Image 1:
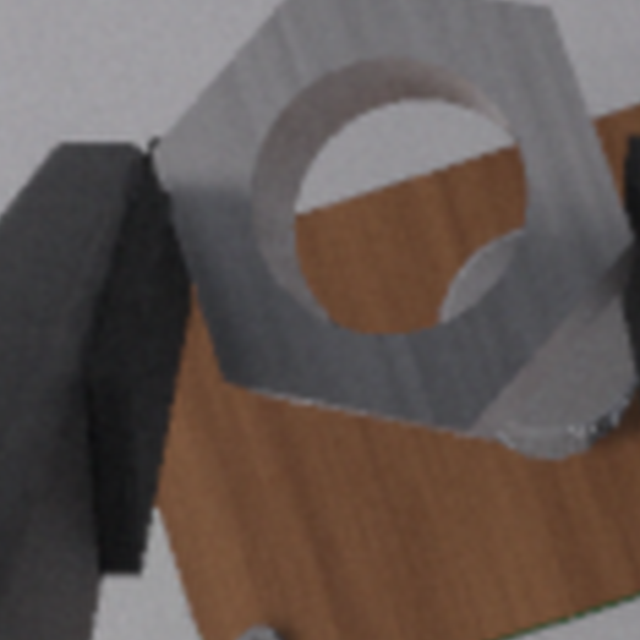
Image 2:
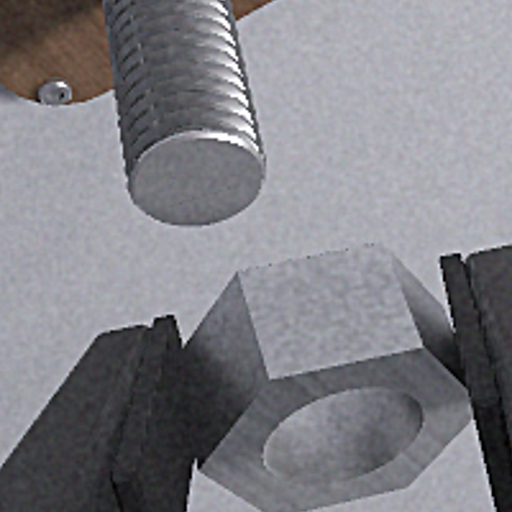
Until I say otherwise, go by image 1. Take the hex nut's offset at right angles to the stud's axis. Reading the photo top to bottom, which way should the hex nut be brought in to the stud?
Toward the bottom

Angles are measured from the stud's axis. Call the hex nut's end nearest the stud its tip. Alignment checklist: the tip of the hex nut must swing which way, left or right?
left

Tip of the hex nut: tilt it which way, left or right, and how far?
4° to the left

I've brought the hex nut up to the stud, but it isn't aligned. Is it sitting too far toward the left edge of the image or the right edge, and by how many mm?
The left edge, 8 mm

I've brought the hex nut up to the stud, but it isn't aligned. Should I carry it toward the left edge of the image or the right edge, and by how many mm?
The right edge, 8 mm

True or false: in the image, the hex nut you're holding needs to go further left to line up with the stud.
False
